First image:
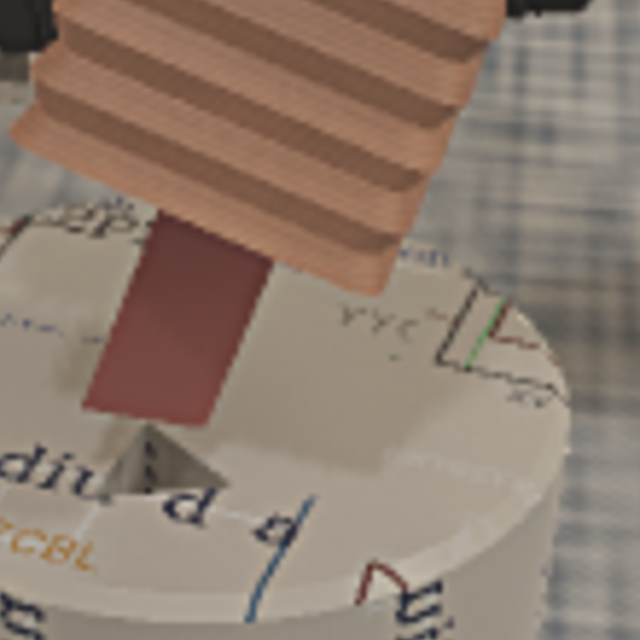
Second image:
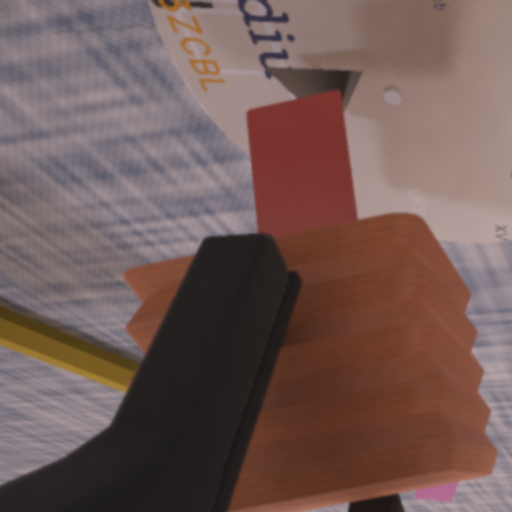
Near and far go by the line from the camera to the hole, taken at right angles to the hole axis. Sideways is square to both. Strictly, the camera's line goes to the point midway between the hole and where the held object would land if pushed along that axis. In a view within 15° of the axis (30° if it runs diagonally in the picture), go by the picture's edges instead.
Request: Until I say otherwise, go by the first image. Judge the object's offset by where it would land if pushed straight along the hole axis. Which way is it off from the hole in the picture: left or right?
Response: Left
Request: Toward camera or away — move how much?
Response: 0.7 mm toward the camera.
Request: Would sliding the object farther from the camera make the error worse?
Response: Yes
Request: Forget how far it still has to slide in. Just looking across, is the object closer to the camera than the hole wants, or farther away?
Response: farther away
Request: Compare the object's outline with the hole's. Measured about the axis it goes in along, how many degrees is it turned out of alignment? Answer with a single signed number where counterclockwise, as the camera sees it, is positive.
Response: +7 degrees
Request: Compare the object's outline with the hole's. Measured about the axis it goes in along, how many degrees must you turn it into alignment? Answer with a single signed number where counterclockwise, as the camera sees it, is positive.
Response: -7 degrees
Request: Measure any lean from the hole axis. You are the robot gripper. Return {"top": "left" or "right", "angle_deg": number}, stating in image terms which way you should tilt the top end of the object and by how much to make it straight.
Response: {"top": "left", "angle_deg": 19}
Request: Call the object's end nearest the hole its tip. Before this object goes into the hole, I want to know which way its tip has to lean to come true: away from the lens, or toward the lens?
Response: Away from the lens
